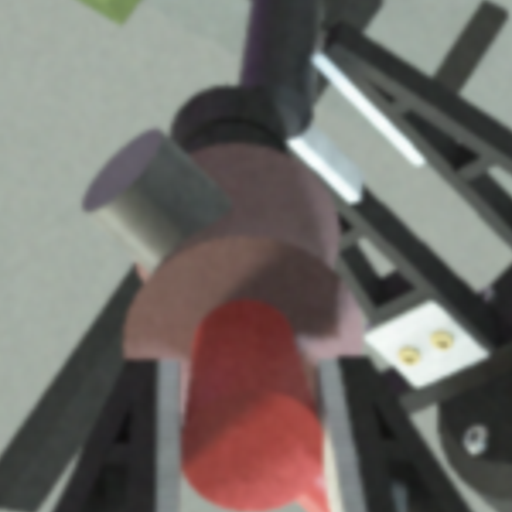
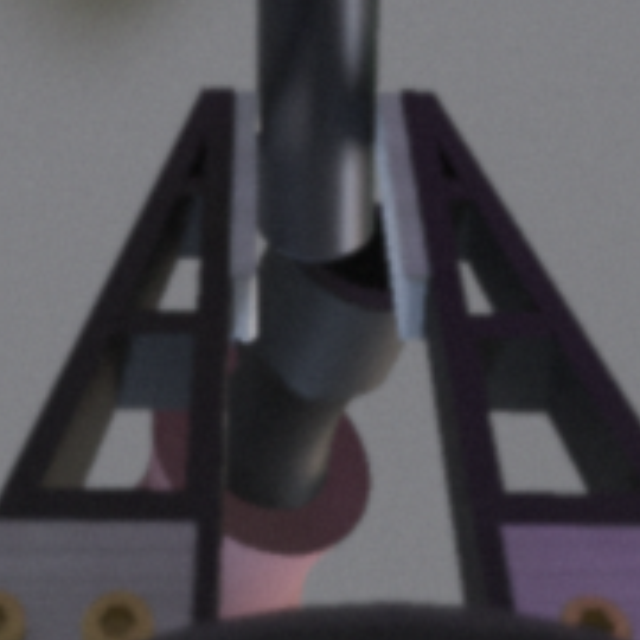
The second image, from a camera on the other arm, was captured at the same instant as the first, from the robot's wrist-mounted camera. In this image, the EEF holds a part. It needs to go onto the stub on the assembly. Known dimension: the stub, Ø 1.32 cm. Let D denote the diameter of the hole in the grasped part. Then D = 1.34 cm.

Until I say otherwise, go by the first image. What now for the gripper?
Swing the part's back end 6 degrees left and 20 degrees farther from the camera, pivoting on its leading end. Shift the part 6.8 mm right and 1.3 mm closer to the camera. Then slide it straight on.
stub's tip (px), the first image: (272, 122)
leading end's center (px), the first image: (227, 138)
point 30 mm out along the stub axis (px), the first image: (254, 265)
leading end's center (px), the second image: (358, 245)
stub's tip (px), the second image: (313, 237)
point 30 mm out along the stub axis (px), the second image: (309, 470)
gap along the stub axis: 3.8 mm
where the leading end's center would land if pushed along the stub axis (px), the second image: (358, 215)
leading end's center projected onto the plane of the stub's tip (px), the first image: (230, 122)
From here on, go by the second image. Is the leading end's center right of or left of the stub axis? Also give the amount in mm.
5.0 mm right
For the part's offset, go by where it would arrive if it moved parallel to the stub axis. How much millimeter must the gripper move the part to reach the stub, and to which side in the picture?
5.0 mm to the left
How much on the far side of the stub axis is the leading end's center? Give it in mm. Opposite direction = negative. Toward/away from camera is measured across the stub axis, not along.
+4.8
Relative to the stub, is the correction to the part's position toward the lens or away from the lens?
Toward the lens
